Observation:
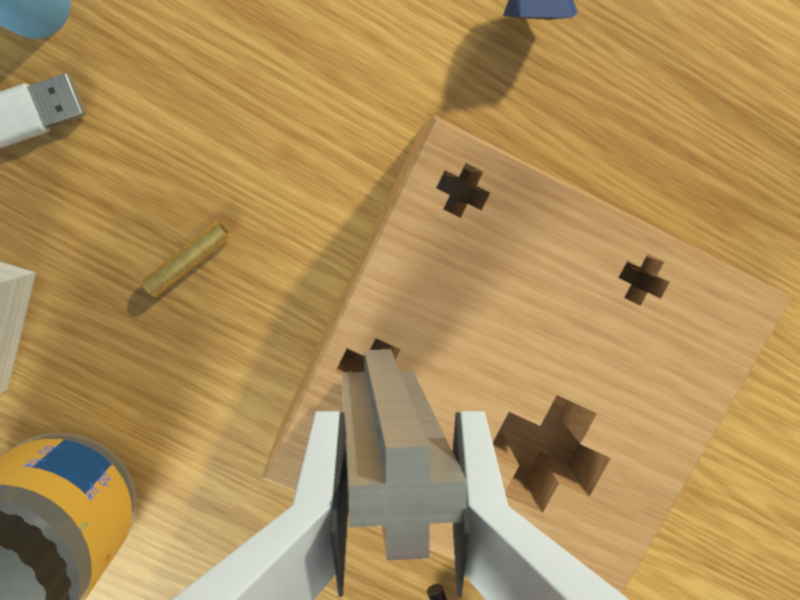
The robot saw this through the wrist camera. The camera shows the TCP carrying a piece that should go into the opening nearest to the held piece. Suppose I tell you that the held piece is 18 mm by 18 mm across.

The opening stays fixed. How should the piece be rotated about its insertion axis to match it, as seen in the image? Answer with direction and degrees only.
clockwise 26 degrees
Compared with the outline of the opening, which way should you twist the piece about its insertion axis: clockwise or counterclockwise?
Twist it clockwise.
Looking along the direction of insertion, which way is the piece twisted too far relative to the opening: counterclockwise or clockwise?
counterclockwise
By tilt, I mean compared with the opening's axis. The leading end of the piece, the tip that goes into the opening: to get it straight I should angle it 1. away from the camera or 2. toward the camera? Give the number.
2
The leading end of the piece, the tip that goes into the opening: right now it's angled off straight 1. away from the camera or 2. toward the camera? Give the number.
1
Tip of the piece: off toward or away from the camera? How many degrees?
Away, 2°
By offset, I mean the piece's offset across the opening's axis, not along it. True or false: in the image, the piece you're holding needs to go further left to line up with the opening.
True
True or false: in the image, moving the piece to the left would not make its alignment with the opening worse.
True
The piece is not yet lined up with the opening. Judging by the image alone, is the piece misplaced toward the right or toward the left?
Toward the right
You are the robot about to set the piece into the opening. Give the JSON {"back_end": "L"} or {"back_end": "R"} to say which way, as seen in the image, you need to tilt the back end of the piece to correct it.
{"back_end": "L"}
